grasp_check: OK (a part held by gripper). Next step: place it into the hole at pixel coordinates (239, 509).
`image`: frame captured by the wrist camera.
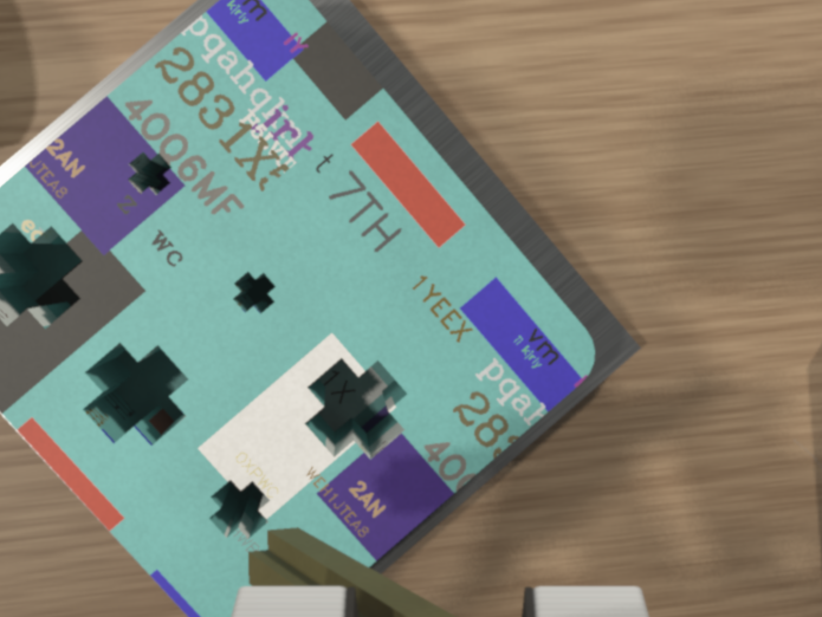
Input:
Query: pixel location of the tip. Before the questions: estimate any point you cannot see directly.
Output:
x=283, y=563

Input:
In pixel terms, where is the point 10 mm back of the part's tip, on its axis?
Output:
x=306, y=579

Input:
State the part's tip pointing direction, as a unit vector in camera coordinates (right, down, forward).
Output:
[-0.40, -0.01, 0.92]

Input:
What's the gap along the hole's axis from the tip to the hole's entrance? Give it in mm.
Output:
Unclear when looking along the axis: probably 26 to 47 mm. A look from the side would help.

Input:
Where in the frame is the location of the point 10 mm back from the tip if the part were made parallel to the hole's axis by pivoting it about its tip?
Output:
x=279, y=586

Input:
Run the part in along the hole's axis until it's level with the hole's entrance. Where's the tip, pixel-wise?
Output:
x=295, y=493

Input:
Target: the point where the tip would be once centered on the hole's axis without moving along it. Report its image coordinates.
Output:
x=210, y=585

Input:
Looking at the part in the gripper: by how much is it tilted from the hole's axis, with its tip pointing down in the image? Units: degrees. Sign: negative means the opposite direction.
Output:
3

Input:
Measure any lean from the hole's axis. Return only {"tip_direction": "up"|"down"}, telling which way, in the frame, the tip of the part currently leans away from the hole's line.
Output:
{"tip_direction": "down"}

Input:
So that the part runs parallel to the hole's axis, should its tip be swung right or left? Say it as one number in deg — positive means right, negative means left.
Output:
19

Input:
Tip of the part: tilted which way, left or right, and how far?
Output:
19° to the left

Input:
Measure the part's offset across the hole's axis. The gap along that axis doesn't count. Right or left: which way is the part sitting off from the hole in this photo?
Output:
right

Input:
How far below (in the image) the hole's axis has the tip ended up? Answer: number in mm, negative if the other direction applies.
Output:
-3

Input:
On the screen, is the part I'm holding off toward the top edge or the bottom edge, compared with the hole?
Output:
top

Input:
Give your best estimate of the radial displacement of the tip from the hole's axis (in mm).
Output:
10
